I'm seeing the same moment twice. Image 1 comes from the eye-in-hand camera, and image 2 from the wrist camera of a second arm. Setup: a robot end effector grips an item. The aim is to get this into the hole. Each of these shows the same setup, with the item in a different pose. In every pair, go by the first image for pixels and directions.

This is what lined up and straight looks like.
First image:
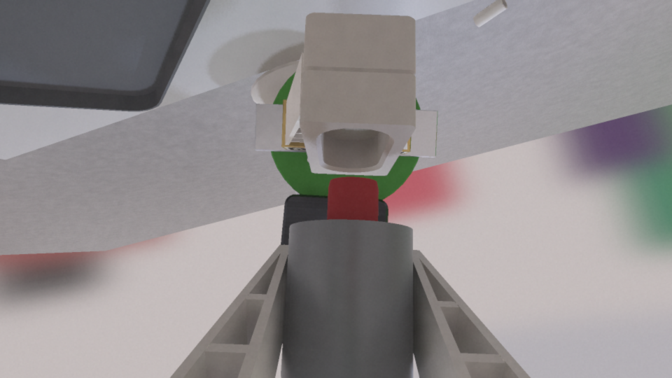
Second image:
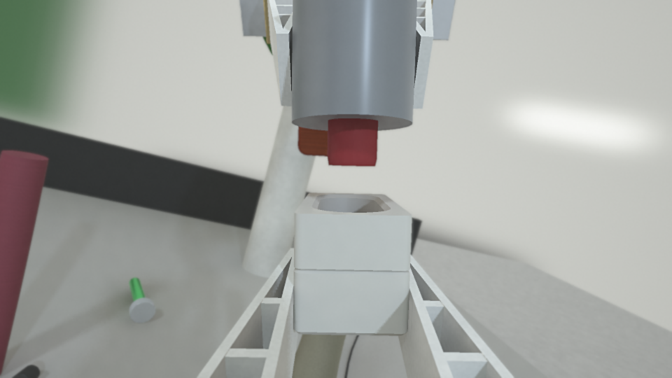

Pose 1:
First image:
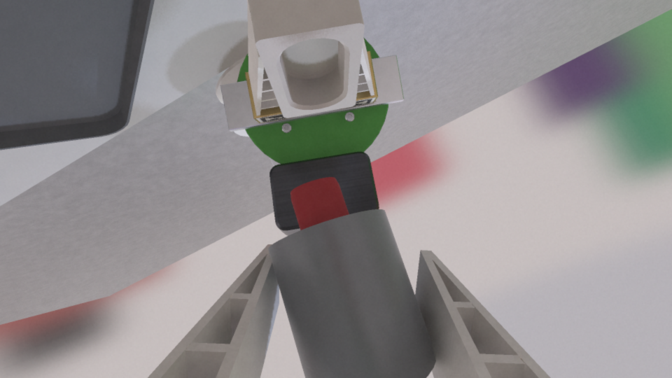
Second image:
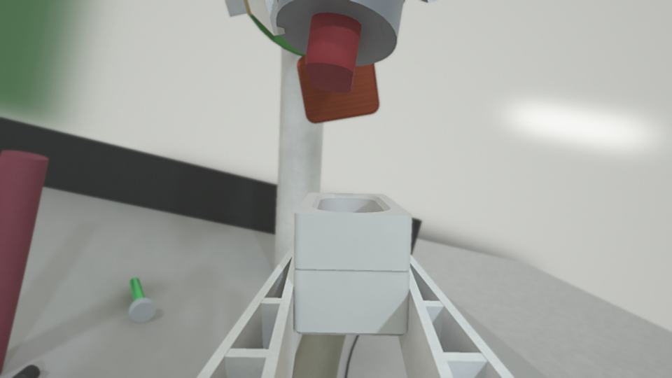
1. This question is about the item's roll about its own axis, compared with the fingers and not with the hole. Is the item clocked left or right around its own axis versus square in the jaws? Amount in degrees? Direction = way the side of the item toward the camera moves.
0°
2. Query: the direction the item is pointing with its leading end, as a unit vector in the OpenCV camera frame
[-0.31, -0.93, 0.19]

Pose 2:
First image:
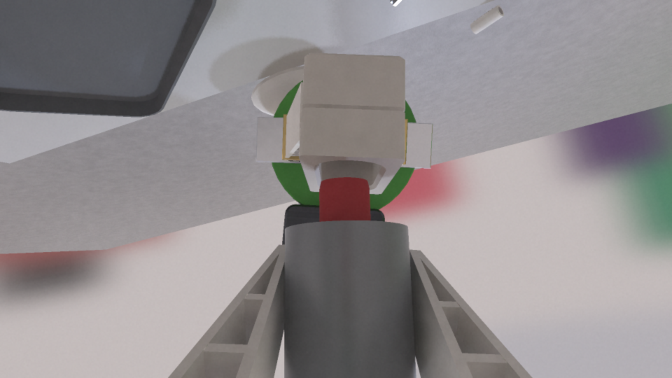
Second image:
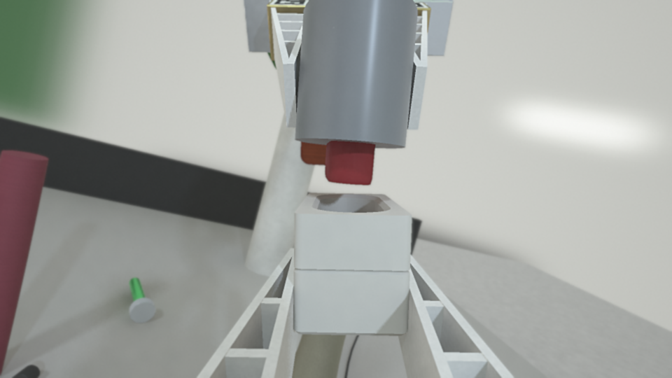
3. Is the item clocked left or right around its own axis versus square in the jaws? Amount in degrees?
left, 4°
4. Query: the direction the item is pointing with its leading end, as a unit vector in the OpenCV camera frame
[-0.02, -0.98, 0.18]

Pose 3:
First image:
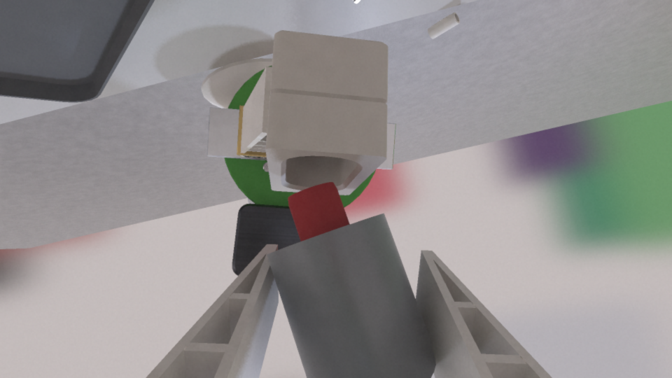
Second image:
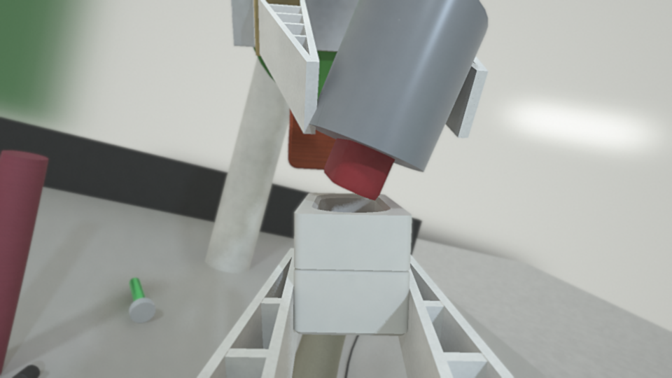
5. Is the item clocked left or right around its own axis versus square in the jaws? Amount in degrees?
right, 1°
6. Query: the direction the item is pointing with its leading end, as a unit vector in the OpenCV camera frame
[-0.33, -0.94, 0.11]

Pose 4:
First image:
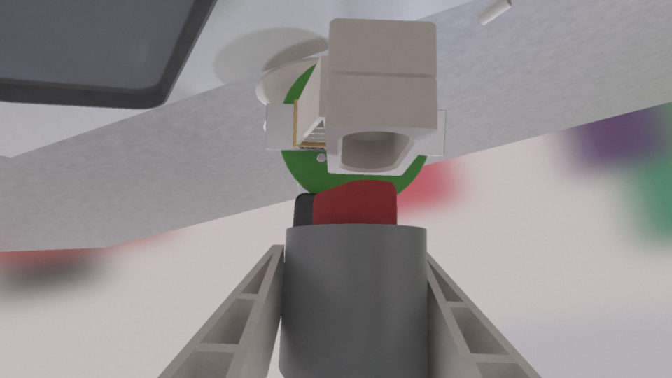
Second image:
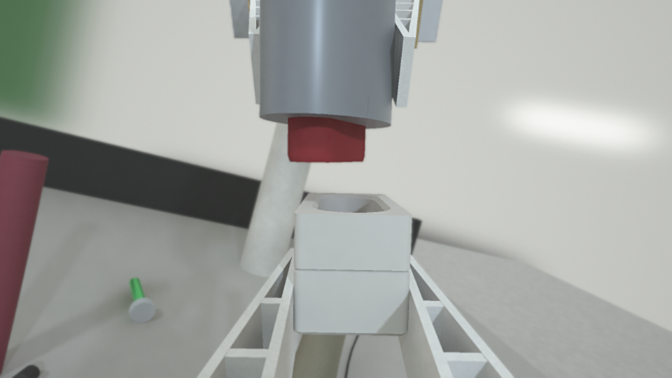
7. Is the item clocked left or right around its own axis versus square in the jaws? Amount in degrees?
right, 23°
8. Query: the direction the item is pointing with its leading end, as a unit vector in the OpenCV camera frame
[0.03, -0.98, 0.17]

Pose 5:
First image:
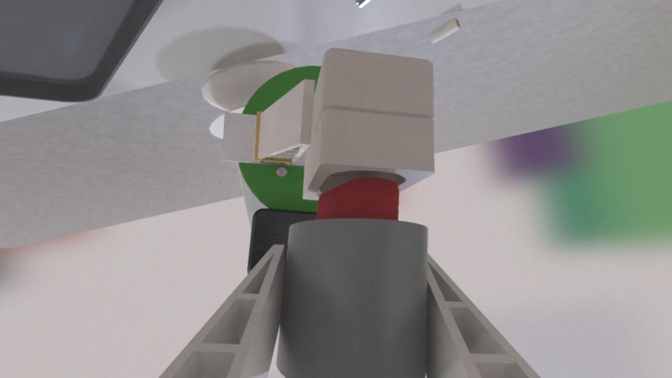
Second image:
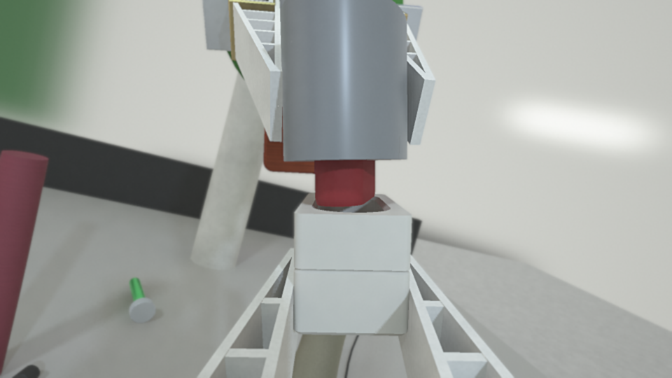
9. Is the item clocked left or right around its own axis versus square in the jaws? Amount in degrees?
right, 22°
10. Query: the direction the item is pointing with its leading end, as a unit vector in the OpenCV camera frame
[0.07, -0.97, 0.21]
